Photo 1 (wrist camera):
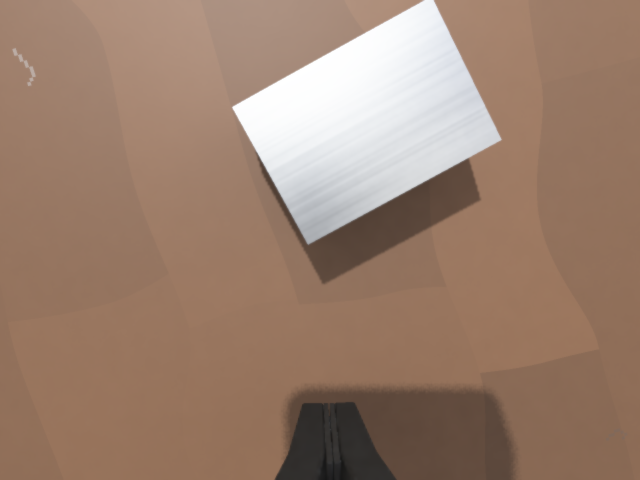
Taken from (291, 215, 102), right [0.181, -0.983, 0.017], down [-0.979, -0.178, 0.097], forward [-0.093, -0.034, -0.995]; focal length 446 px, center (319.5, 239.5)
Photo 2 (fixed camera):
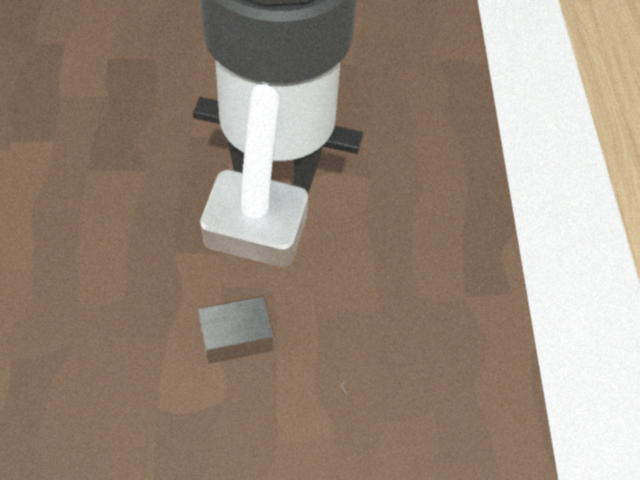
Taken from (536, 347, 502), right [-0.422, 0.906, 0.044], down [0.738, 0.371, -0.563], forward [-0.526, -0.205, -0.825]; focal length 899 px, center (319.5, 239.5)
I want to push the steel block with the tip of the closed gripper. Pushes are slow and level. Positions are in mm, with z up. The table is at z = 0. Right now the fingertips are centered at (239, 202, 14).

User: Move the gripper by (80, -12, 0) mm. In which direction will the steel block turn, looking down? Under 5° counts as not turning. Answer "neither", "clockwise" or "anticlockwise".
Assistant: anticlockwise
